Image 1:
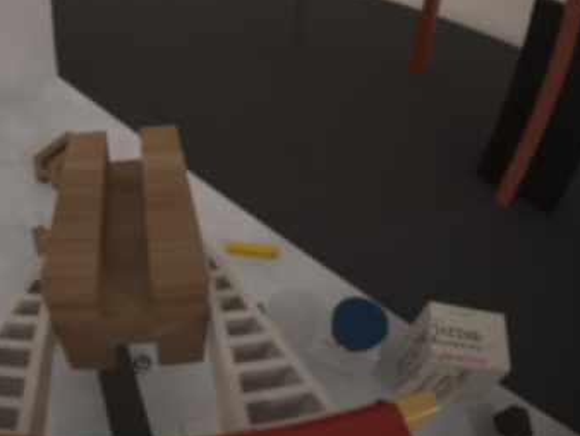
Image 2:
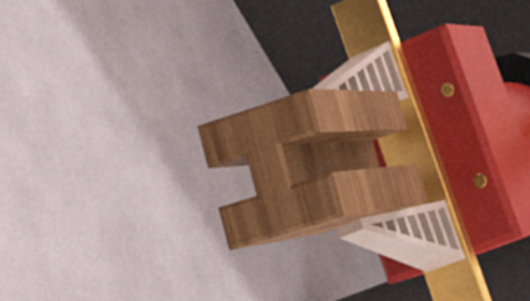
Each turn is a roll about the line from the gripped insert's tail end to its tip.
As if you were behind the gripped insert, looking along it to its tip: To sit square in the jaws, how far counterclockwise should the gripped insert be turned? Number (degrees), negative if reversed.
-4
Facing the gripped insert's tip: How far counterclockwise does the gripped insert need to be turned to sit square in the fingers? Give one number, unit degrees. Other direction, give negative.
4
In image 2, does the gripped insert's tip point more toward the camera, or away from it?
toward
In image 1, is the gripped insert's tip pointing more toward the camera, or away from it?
away
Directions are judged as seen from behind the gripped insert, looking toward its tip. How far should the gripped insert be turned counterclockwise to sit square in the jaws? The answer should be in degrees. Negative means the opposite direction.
-4
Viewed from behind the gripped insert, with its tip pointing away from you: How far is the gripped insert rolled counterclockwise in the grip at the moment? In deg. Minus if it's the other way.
4
